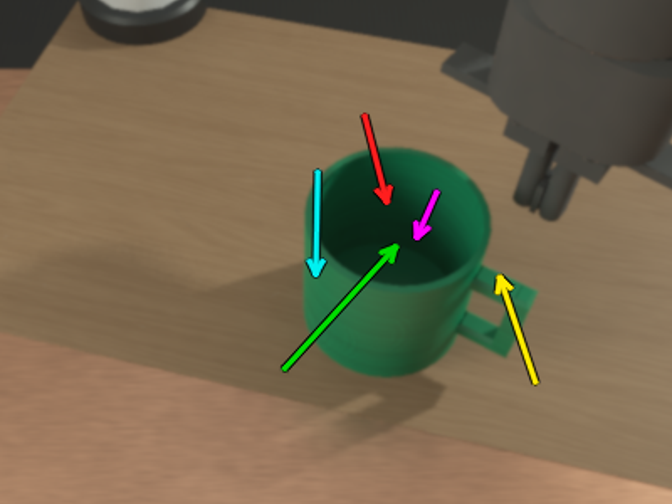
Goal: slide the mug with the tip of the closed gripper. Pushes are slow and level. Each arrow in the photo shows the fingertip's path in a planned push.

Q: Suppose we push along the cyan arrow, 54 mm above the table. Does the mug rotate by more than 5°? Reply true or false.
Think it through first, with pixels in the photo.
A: The push goes from [317, 171] to [315, 274].
In the photo, it goes mostly down.
The center of mass is at [398, 277]. Projected to the push's height, it's at [402, 252].
The push's line passes left of the center of mass.
Pushing down, left of the center of mass, turns it counterclockwise.
Answer: true
